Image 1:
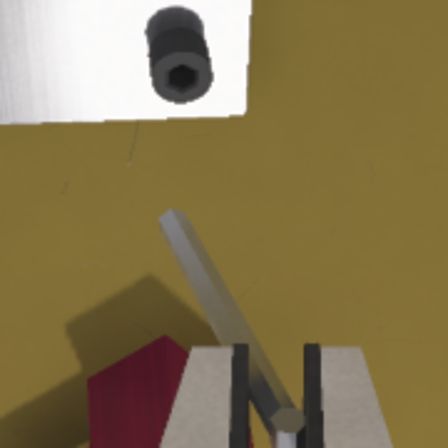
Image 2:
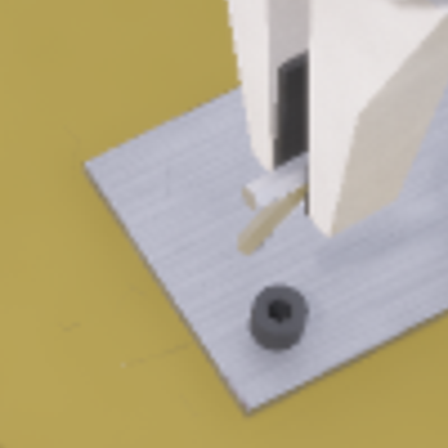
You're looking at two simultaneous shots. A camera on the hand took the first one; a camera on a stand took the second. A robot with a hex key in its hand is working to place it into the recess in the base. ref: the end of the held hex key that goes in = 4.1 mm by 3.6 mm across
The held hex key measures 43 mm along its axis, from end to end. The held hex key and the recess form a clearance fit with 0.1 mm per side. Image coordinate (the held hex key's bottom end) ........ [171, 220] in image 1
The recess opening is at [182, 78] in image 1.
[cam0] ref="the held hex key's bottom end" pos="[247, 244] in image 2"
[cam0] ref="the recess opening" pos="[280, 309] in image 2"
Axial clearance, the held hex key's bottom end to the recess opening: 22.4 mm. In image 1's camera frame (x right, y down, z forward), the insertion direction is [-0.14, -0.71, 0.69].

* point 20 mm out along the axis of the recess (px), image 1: [195, 169]
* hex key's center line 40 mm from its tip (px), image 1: [286, 429]
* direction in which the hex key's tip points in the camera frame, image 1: [-0.38, -0.61, 0.70]
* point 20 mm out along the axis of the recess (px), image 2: [293, 250]
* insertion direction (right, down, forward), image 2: [0.02, 0.41, 0.91]
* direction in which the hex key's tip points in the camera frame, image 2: [-0.17, 0.25, 0.95]
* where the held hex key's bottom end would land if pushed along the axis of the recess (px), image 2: [234, 310]
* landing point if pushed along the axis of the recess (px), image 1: [158, 116]
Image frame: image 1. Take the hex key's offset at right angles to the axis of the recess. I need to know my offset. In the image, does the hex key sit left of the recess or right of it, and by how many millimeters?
Left of it, 4.1 mm
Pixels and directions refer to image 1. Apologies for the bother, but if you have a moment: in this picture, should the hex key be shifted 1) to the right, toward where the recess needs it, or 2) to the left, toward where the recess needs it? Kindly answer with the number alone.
1
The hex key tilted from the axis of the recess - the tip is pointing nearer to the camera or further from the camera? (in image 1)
further
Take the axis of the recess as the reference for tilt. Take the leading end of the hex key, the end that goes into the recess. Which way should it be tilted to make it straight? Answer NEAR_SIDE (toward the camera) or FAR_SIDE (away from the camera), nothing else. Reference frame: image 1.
NEAR_SIDE
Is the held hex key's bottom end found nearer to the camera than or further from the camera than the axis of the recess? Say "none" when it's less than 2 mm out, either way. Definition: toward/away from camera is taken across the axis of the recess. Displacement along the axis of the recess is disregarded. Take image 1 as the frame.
further
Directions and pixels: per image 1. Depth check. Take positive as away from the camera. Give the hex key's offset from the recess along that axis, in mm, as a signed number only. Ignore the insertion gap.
+6.1
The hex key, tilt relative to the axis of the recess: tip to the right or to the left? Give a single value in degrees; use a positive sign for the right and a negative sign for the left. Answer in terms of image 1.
-14
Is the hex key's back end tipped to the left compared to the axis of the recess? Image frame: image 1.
no
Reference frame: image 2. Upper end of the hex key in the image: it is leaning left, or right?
right
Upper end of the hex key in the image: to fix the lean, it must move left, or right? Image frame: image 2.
left
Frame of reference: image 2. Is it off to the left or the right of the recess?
left
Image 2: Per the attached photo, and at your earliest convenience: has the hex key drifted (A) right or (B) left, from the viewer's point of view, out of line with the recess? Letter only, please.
B
